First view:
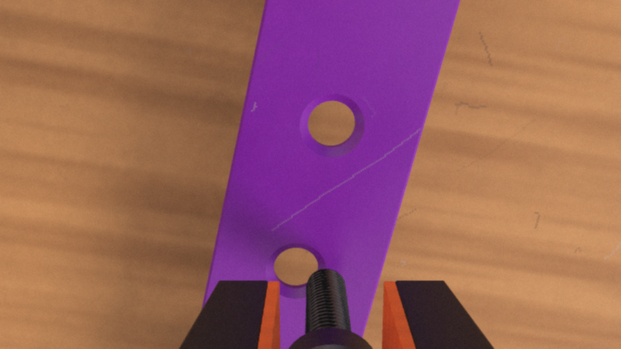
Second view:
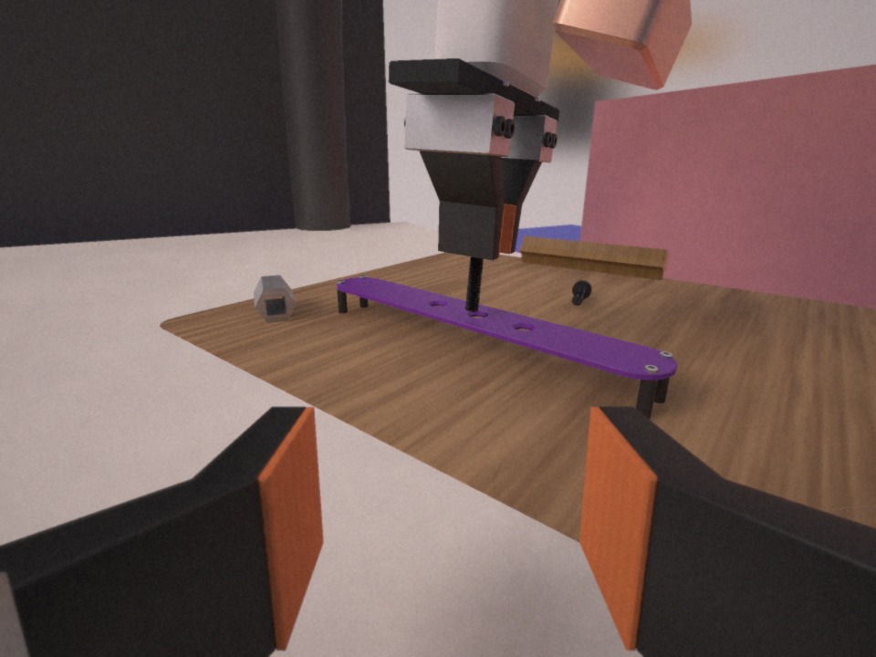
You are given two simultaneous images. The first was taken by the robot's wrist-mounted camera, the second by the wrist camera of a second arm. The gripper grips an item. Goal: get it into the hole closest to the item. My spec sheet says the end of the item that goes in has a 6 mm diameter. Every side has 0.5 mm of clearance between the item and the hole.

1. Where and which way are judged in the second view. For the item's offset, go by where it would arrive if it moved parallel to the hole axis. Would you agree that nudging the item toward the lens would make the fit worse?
Yes

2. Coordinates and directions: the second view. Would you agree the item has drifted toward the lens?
Yes

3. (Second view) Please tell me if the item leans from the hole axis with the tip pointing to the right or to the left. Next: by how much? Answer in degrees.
Left, 3.8°

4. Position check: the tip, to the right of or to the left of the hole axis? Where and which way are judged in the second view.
Left

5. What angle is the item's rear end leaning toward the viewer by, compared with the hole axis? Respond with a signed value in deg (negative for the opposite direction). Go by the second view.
-0.8
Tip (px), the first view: (325, 285)
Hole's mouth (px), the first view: (296, 271)
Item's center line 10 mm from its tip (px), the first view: (327, 316)
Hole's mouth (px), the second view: (477, 314)
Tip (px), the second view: (471, 310)
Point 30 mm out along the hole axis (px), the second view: (480, 246)
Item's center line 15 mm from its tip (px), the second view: (475, 275)
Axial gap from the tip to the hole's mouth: 0.32 cm
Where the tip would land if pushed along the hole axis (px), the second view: (471, 317)
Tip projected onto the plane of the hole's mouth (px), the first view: (324, 276)

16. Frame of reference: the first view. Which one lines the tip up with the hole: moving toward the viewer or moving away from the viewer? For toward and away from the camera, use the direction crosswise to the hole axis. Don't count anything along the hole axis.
Toward

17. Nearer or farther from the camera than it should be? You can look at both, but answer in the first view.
farther
